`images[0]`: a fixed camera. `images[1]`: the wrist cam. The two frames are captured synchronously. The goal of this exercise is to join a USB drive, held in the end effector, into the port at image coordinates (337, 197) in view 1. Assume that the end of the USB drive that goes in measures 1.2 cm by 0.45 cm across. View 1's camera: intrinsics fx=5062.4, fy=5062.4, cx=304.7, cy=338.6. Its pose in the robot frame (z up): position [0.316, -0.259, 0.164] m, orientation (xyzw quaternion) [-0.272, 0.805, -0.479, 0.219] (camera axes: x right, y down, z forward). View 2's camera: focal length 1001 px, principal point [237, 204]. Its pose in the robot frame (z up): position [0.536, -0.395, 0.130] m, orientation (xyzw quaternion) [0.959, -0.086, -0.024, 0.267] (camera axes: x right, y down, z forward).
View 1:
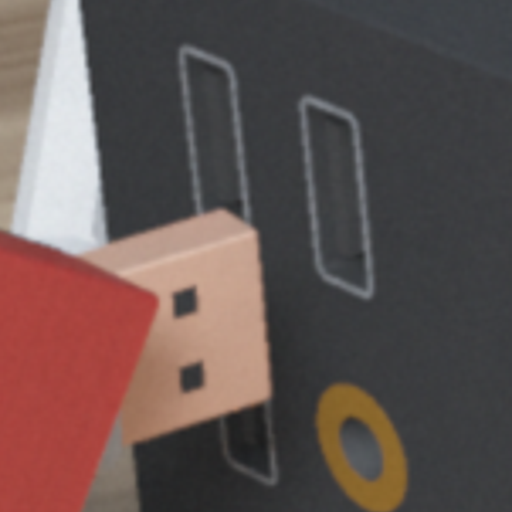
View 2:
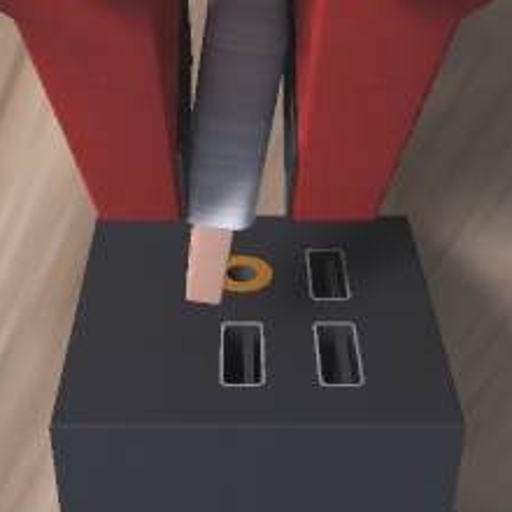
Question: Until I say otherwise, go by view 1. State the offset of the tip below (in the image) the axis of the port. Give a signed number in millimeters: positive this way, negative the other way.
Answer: +4.0
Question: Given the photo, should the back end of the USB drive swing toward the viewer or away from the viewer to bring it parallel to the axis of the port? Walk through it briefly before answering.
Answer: Tip at [249, 303]
10 mm back along its center line: [112, 346]
If it were straight, that would be at [125, 357]
The difference has a component of 9.4 px away from the viewer
At about 7.97 px/mm, that's 9.4 / 7.97 = 1.2 mm
Its back end leans asin(1.2 / 10) = 7° that way, so its tip points toward the viewer
So: Toward
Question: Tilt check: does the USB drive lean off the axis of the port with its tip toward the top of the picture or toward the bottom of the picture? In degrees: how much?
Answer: Down, 5 deg
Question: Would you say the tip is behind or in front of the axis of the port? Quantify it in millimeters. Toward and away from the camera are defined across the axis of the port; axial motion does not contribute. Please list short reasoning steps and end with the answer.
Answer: View 1: tip at [249, 303], port at [337, 197]
View 2: tip at [204, 275], port at [242, 352]
Let g be the gap along the axis, d the offset away from view 1's camera, and s the offset downward in view 1
s ≈ 4.0 mm
In view 1 it looks 7.9 mm out along the axis: 0.84 g + 0.55 d = 7.9
In view 2 it looks -5.0 mm across the axis (right is positive): 0.86 d - 0.51 s = -5.0
Solving: g = 11.7 mm, d = -3.4 mm
So: In front, 3.4 mm
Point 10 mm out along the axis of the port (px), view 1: [218, 248]
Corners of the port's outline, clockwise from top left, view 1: [304, 100], [353, 120], [370, 293], [321, 272]
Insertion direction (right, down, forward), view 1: [0.77, -0.35, 0.53]
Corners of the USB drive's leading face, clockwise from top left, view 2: [189, 247], [222, 251], [220, 305], [185, 301]
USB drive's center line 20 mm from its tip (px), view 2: [226, 143]
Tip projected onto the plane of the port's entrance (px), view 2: [206, 344]
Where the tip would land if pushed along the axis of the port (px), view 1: [387, 242]
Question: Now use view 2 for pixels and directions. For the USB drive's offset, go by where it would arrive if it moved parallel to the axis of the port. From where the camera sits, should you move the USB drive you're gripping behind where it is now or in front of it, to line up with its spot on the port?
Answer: In front
